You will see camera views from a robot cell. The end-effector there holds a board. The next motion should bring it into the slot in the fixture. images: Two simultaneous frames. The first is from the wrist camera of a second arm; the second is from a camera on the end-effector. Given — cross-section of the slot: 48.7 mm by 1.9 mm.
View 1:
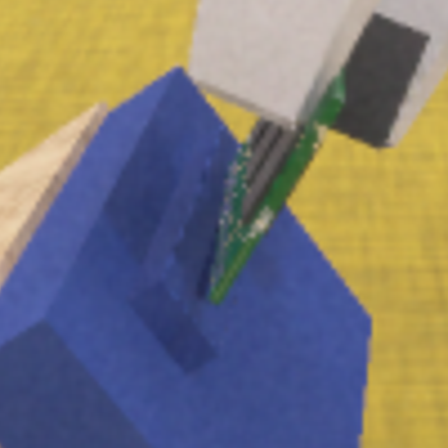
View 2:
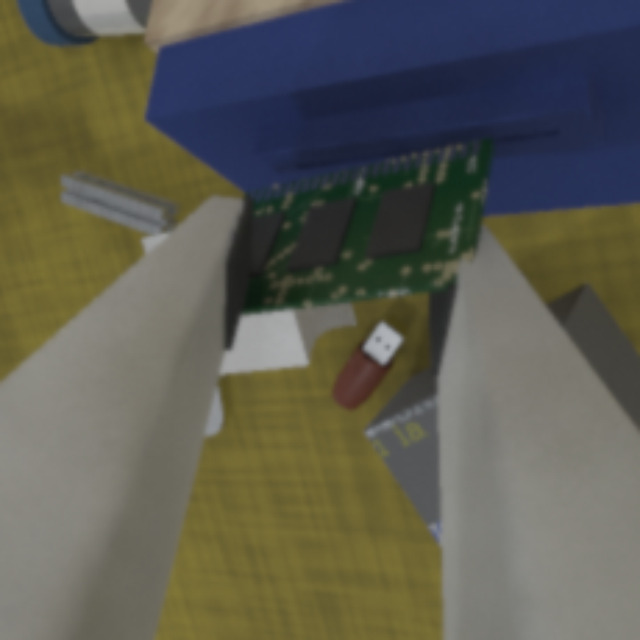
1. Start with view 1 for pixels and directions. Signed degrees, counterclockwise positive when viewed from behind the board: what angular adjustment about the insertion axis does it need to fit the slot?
-3

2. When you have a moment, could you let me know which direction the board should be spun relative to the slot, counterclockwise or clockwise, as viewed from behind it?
Clockwise

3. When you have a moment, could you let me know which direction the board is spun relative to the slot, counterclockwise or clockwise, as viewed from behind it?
Counterclockwise

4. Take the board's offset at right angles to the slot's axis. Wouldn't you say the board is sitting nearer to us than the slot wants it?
Yes

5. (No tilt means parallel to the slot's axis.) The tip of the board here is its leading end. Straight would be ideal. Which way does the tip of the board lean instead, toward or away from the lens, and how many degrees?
Away from the lens, 3°

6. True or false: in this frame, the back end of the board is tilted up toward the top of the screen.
True

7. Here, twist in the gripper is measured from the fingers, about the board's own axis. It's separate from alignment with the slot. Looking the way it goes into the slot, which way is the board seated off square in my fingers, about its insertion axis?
Counterclockwise

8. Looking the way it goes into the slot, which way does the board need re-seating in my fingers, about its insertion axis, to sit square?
Clockwise
